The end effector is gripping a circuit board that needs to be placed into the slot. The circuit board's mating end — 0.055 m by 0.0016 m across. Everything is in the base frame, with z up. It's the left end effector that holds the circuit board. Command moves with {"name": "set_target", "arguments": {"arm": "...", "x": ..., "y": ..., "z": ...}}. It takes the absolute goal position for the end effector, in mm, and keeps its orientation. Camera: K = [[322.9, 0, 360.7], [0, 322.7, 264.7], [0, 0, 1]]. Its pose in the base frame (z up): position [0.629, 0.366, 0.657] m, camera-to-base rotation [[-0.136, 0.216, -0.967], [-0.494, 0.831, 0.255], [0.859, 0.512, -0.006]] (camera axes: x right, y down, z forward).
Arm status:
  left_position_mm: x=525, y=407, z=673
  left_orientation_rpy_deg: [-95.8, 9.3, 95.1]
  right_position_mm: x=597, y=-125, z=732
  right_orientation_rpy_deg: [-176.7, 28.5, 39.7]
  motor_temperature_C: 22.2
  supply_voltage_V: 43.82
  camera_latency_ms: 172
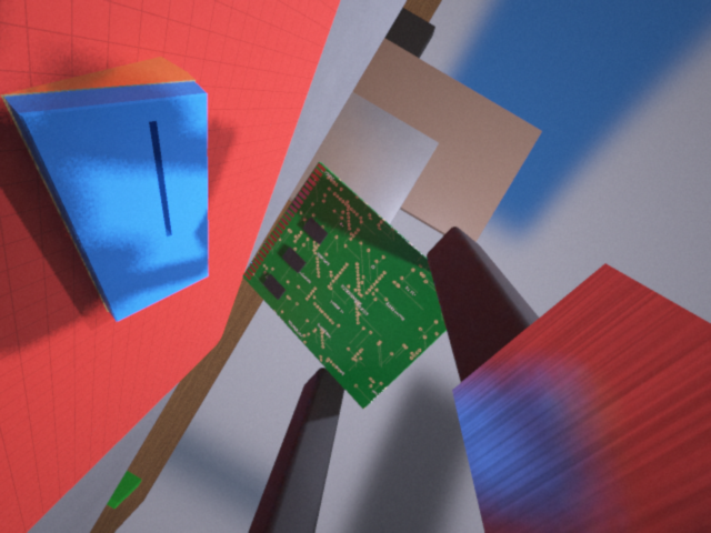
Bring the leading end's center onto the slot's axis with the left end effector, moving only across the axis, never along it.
{"name": "set_target", "arguments": {"arm": "left", "x": 537, "y": 425, "z": 667}}
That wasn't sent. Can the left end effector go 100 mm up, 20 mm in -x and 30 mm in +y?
{"name": "set_target", "arguments": {"arm": "left", "x": 505, "y": 437, "z": 773}}
